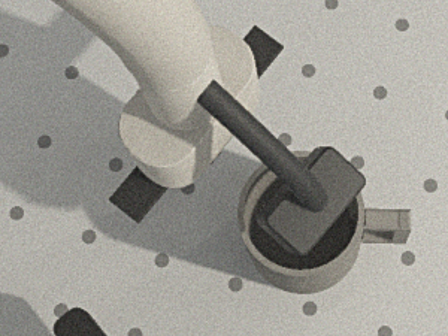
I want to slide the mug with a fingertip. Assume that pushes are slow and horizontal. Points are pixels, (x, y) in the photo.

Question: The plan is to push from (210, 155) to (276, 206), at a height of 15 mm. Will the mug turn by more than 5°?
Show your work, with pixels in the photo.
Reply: In the photo, it goes mostly right.
The center of mass is at (313, 227). Projected to the push's height, it's at (313, 233).
The push's line passes through the center of mass.
Pushing right, through the center of mass, slides it with almost no turn.
Answer: No
